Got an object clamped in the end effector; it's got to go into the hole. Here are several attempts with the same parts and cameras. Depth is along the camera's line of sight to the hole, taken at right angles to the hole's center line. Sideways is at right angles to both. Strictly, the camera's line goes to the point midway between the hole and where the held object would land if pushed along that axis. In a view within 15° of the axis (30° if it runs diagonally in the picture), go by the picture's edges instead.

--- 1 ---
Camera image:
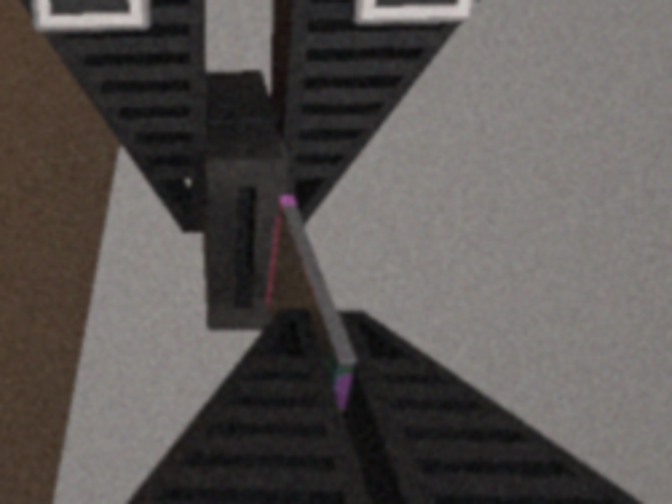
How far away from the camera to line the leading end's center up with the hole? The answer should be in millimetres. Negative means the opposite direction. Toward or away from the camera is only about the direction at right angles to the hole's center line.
0
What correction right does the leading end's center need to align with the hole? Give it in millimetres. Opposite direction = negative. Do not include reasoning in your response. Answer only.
-5
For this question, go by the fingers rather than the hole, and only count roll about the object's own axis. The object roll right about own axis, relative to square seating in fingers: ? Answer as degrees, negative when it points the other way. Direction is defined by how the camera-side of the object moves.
0.6
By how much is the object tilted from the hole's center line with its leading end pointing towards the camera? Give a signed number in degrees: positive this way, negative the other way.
10.5
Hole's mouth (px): [245, 250]
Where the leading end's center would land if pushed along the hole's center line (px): [276, 244]

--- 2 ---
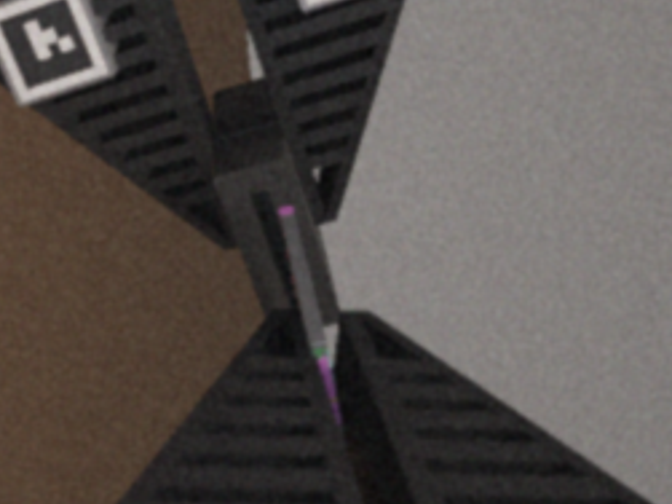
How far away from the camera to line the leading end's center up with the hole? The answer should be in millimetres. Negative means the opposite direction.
-1
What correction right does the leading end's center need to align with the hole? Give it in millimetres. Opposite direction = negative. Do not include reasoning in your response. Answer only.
-2
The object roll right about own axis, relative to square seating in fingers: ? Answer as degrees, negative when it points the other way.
-13.3
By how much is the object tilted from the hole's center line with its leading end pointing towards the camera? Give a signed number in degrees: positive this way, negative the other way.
2.4
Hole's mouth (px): [280, 253]
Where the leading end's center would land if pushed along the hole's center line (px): [295, 255]

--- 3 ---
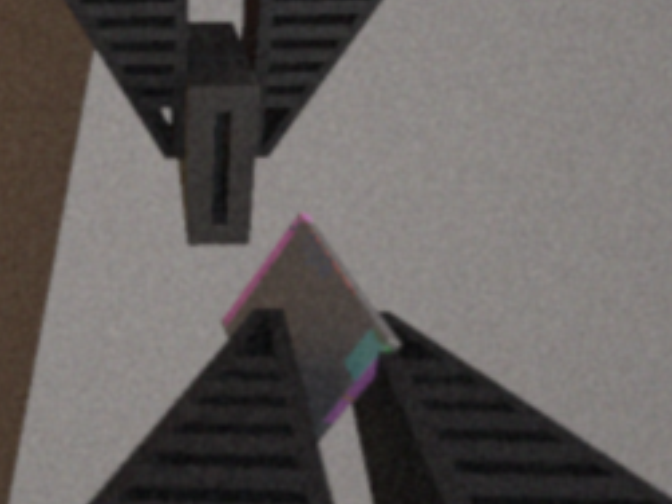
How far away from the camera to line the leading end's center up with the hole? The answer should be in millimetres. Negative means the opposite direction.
-7
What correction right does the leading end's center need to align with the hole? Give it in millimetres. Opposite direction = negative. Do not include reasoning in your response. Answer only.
-3
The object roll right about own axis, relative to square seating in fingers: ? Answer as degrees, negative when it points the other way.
31.5
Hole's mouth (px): [221, 170]
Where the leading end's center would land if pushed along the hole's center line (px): [244, 195]

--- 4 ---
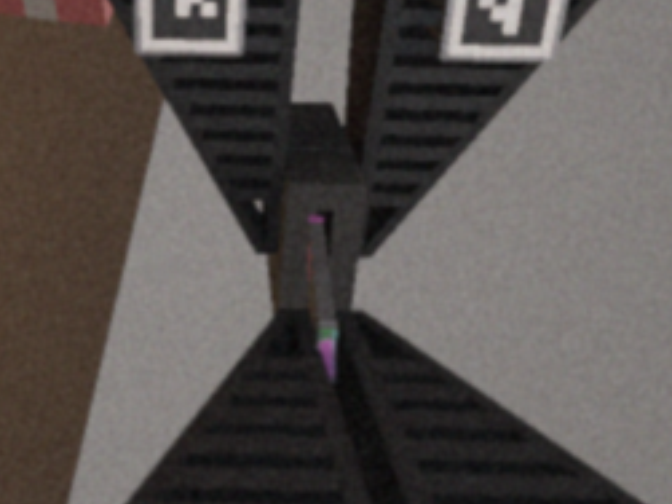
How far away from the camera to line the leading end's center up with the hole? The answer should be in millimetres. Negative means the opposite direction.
2
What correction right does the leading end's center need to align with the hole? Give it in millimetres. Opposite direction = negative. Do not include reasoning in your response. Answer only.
1
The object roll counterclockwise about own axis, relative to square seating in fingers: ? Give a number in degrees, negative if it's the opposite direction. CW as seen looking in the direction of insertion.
3.0
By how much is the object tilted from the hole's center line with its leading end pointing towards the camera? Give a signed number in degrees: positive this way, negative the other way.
-5.6
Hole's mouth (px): [318, 273]
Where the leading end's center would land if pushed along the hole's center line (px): [310, 263]

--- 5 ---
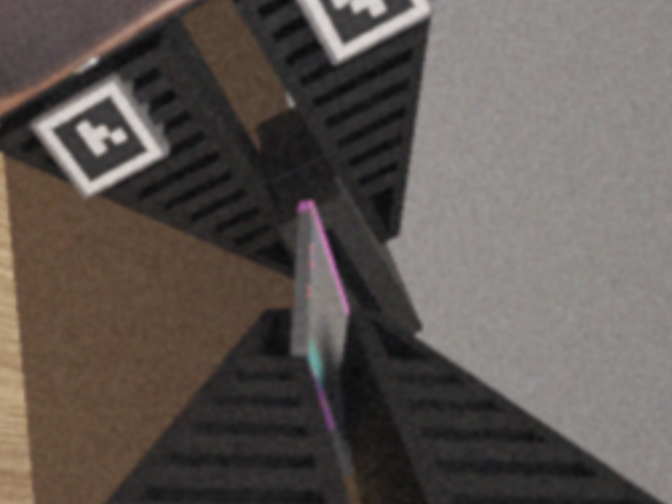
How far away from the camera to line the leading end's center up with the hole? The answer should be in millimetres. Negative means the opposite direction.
12
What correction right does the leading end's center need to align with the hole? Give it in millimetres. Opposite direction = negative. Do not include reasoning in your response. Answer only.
3
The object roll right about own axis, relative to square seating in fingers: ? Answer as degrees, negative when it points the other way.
-20.7
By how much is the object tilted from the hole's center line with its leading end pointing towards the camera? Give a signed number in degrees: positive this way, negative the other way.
0.0
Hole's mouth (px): [353, 280]
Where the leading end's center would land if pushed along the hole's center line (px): [317, 232]

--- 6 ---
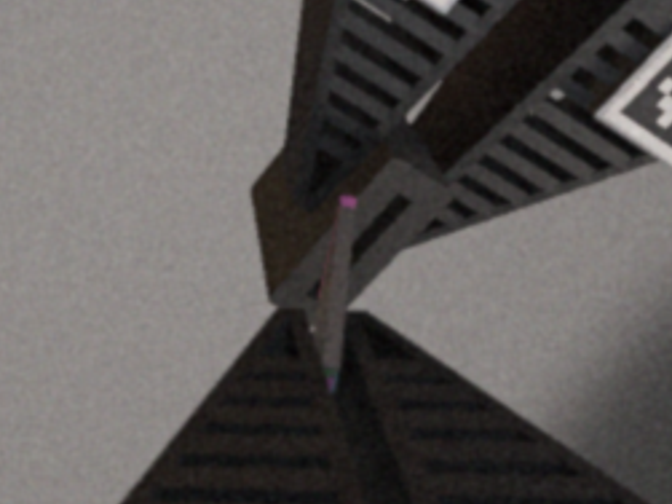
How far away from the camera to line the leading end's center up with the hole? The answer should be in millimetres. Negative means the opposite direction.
4
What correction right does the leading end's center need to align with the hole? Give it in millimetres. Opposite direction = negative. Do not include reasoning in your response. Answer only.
3
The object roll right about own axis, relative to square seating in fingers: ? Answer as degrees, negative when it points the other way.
1.6
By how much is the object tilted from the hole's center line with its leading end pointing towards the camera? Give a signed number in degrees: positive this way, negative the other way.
5.1
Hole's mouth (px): [356, 250]
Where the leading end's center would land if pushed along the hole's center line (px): [331, 235]

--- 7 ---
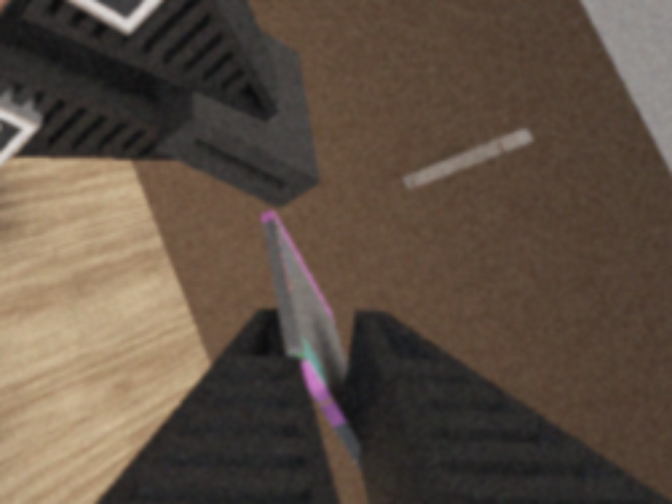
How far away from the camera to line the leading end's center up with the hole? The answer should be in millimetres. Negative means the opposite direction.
12
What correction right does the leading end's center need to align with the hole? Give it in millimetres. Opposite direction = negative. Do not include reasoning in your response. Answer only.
-8
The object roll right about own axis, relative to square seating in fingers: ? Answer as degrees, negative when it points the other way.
-28.8
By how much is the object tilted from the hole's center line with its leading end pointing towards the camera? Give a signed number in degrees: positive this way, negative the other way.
-23.4
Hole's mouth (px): [240, 166]
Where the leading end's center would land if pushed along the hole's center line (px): [278, 124]

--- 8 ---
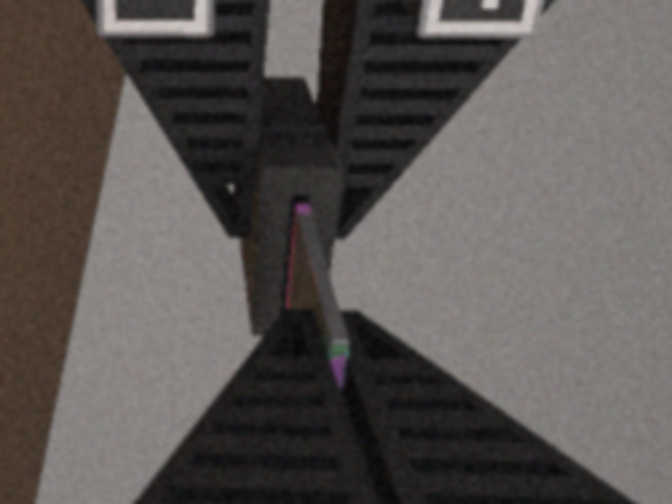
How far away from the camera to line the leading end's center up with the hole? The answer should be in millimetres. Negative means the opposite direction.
0
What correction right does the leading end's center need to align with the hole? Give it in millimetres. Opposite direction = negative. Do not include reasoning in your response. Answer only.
0
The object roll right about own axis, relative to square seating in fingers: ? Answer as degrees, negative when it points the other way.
0.0
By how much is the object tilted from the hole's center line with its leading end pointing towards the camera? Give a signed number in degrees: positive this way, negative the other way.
0.0
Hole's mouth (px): [294, 257]
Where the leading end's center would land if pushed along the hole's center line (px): [294, 257]
